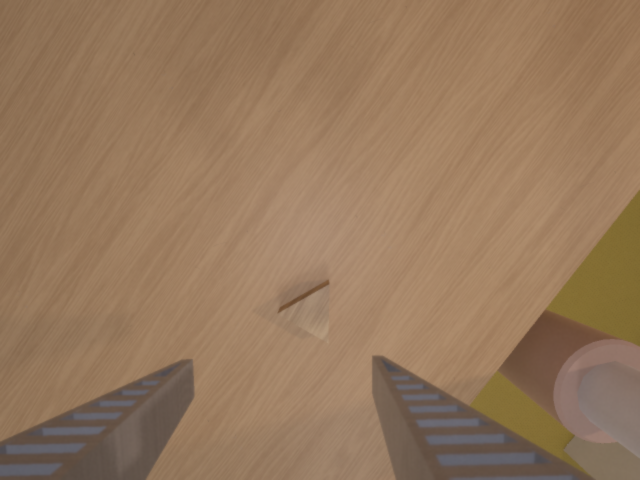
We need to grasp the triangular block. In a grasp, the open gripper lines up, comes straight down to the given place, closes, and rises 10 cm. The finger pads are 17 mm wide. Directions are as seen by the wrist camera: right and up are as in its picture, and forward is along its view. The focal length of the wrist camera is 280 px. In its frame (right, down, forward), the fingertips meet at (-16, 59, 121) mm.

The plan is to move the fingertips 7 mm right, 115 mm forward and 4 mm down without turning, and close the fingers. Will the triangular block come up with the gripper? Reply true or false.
true
